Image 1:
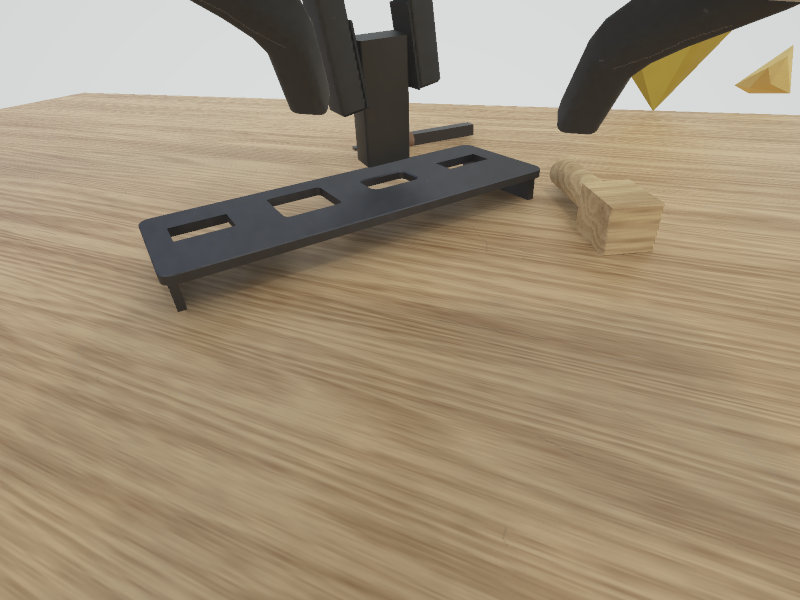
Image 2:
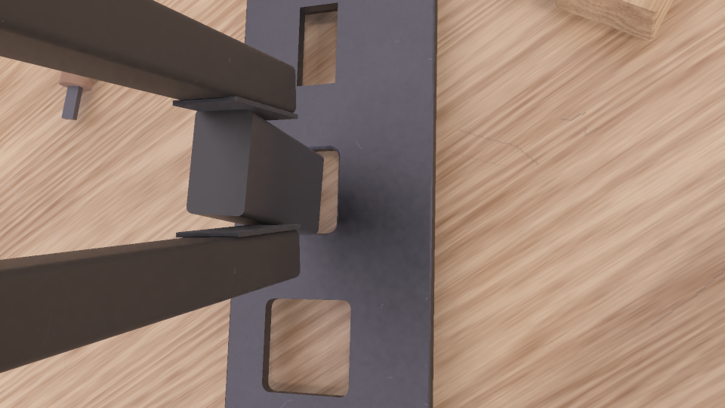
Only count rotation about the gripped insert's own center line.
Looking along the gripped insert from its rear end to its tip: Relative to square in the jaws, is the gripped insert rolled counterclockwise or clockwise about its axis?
clockwise
